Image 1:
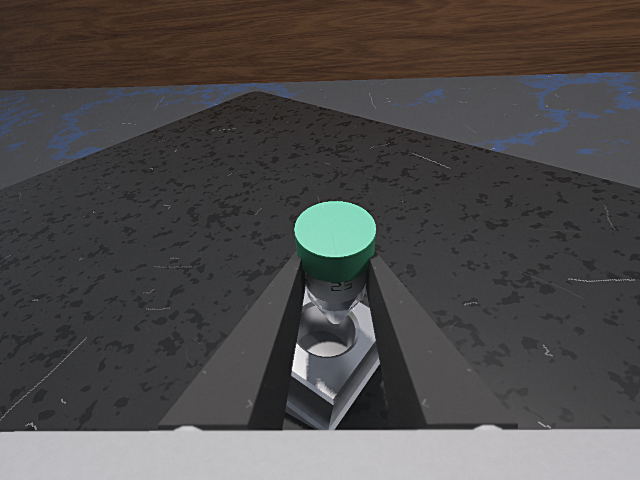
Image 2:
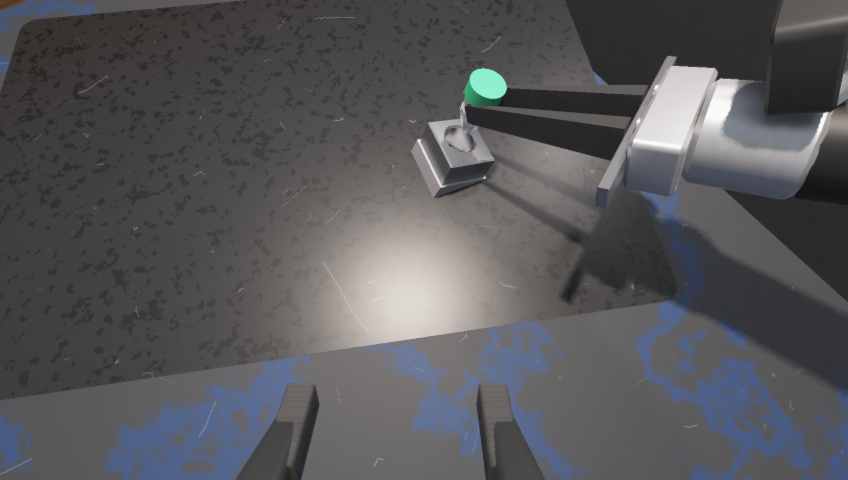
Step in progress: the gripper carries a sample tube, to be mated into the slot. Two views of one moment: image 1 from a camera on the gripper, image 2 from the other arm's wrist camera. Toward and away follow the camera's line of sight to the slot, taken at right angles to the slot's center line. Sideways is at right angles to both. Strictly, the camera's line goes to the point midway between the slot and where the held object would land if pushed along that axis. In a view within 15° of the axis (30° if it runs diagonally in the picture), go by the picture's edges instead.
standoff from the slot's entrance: 6.9 mm
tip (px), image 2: (465, 130)
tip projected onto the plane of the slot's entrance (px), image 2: (462, 136)
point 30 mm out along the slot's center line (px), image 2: (474, 111)
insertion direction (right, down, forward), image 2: [-0.28, 0.46, 0.84]
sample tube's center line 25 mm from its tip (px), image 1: (335, 279)
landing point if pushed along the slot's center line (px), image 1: (334, 327)
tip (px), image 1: (336, 318)
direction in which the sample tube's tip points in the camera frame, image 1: [0.02, 0.71, 0.71]
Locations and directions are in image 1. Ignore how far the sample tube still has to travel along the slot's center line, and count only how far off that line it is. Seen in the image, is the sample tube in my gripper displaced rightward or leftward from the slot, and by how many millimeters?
Rightward, 3.6 mm
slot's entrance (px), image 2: (460, 138)
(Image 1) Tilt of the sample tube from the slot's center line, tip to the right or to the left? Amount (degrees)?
6° right
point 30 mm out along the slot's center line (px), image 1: (332, 282)
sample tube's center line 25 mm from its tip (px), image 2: (475, 109)
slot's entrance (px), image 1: (325, 327)
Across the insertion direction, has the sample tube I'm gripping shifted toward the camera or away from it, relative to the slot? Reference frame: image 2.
It has shifted away from the camera.
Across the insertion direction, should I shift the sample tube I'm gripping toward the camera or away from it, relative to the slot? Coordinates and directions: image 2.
I should shift it toward the camera.
